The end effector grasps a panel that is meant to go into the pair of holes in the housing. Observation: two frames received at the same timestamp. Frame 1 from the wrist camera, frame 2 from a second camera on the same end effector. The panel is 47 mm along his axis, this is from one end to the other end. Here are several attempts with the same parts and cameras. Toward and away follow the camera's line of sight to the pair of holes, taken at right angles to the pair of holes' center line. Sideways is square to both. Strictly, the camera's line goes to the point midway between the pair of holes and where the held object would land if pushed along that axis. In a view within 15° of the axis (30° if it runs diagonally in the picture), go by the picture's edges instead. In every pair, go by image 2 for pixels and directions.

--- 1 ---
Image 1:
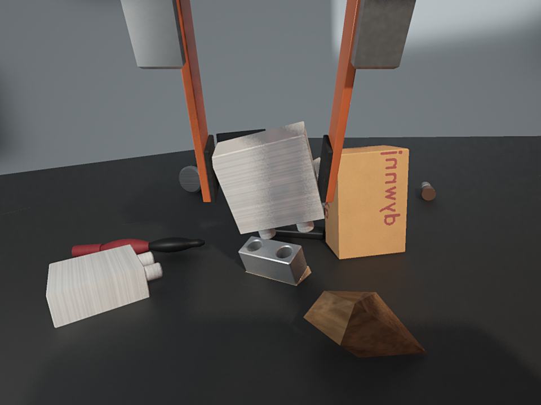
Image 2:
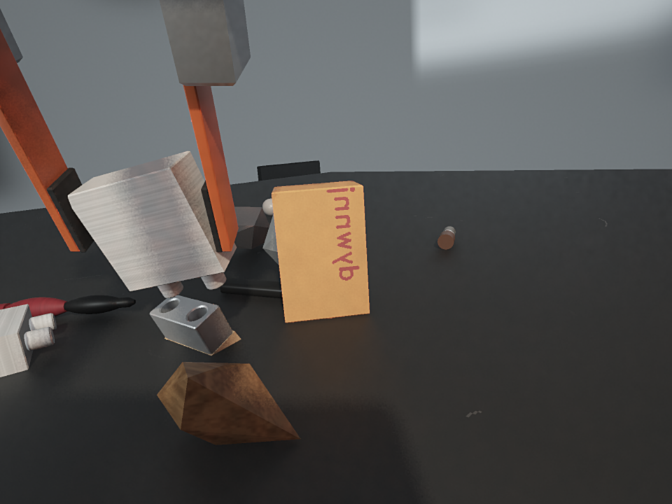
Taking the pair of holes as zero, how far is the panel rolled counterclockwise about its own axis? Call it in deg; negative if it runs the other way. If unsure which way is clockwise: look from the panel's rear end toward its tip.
27.9
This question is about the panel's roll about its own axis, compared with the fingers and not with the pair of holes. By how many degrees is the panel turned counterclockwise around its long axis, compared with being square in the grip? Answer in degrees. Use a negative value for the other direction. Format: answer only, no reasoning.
-4.1
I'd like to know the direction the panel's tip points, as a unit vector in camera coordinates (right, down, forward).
[0.28, 0.82, 0.50]

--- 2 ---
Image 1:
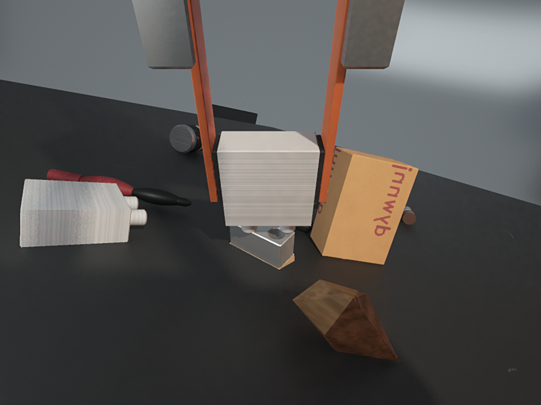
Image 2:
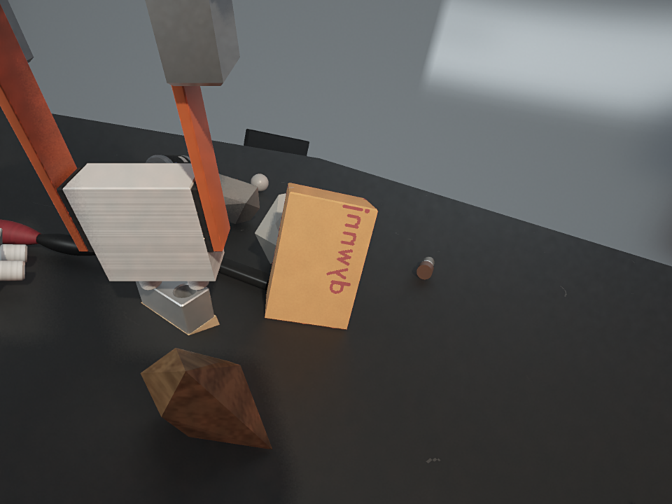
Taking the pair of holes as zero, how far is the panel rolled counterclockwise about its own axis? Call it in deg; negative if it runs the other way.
35.7
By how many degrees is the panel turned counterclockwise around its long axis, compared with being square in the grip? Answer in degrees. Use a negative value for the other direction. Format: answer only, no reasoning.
0.0
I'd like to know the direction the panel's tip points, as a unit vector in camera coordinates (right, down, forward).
[0.00, 0.76, 0.65]

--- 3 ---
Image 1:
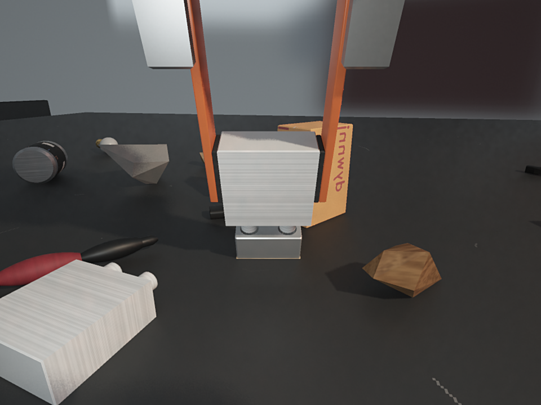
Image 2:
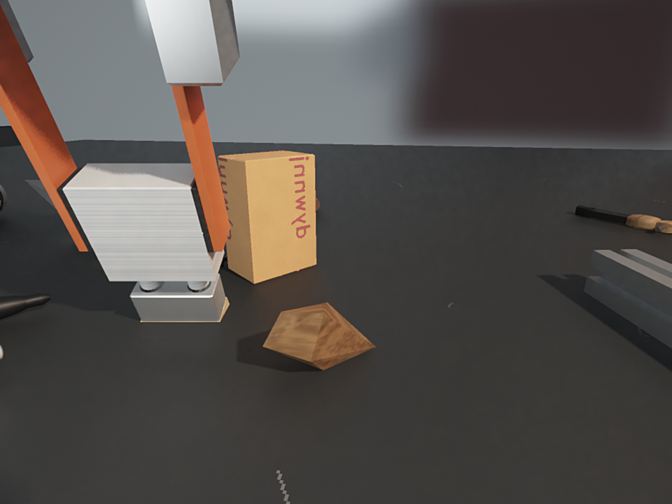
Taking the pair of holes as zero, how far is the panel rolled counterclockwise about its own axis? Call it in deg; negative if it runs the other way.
0.0
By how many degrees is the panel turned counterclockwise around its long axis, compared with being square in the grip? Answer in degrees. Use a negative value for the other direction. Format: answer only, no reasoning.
0.0
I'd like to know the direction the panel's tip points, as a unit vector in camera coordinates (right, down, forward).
[0.00, 0.76, 0.65]
